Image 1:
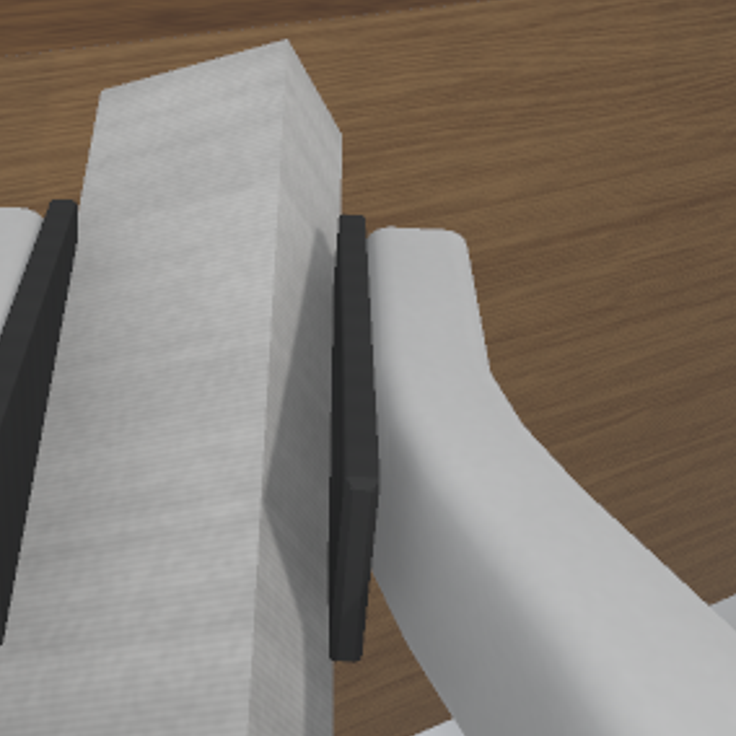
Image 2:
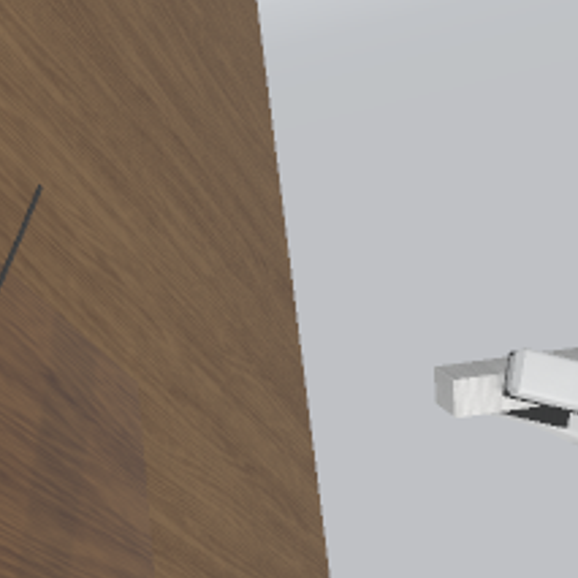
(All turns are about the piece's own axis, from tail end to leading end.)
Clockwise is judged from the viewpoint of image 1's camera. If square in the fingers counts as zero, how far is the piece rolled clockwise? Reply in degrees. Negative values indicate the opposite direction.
-25

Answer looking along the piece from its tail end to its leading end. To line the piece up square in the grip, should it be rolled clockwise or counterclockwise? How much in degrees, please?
25° clockwise

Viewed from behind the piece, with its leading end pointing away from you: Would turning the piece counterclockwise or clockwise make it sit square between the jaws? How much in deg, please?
25° clockwise

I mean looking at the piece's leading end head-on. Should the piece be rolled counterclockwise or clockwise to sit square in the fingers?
counterclockwise
